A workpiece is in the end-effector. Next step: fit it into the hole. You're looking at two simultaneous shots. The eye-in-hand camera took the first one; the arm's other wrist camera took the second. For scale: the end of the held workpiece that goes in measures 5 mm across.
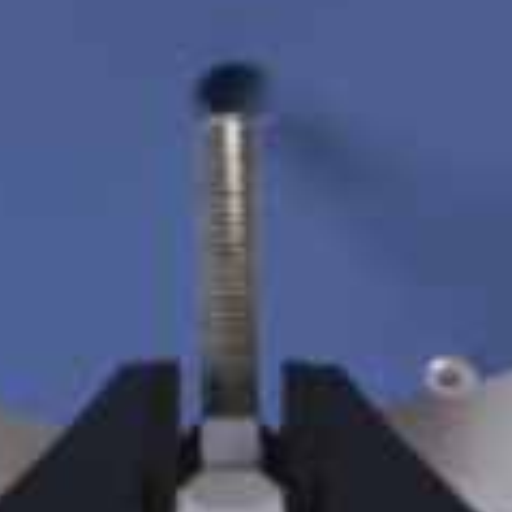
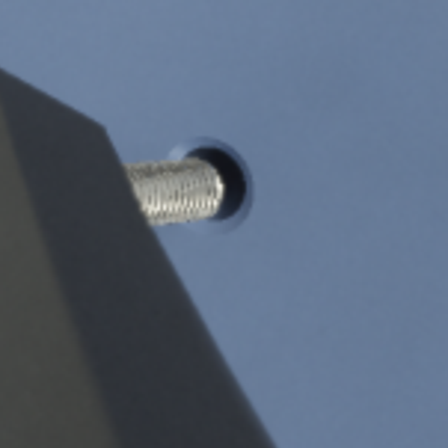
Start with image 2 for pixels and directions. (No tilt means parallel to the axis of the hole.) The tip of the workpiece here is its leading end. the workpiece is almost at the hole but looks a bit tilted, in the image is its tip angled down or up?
its tip is angled down.
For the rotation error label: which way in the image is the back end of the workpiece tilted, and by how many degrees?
Left, 12.6°
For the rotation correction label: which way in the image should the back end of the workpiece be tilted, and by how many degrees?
Right, 12.6°
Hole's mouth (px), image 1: (238, 99)
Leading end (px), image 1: (228, 129)
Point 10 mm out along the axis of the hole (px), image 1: (237, 174)
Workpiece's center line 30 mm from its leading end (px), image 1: (229, 438)
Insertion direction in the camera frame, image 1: [0.00, -0.66, 0.75]
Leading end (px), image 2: (198, 189)
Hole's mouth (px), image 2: (207, 186)
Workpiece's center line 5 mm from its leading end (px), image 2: (167, 191)
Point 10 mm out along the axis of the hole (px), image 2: (169, 212)
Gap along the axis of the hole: 4.2 mm
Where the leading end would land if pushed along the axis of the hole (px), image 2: (213, 179)
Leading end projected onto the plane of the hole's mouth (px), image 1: (228, 99)
